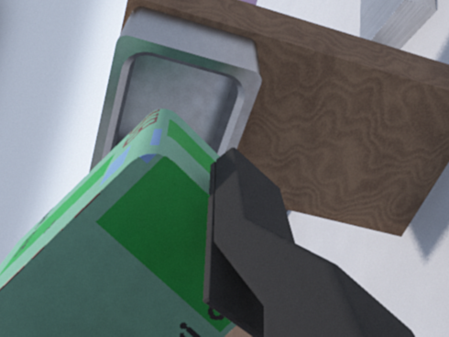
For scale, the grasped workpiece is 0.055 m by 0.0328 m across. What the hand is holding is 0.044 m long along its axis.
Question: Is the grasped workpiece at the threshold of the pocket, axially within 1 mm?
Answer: No
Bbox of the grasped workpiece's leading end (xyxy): [4, 100, 254, 336]
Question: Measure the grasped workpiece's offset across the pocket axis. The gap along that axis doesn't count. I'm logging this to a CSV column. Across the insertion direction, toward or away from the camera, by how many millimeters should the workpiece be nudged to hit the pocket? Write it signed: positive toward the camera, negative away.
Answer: -3
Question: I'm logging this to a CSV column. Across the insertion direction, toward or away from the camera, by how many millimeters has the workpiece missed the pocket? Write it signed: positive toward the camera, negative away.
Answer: 3
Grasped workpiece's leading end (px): (131, 222)
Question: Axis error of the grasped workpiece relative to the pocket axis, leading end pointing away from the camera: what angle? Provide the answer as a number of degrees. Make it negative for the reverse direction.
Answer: 20
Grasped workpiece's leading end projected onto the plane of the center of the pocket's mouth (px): (153, 133)
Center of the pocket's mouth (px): (166, 144)
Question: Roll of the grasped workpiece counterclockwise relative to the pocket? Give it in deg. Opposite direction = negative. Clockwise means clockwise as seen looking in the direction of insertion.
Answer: -30
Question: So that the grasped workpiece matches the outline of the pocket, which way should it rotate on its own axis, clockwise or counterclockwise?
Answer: Counterclockwise
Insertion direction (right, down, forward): [-0.02, -0.50, 0.87]
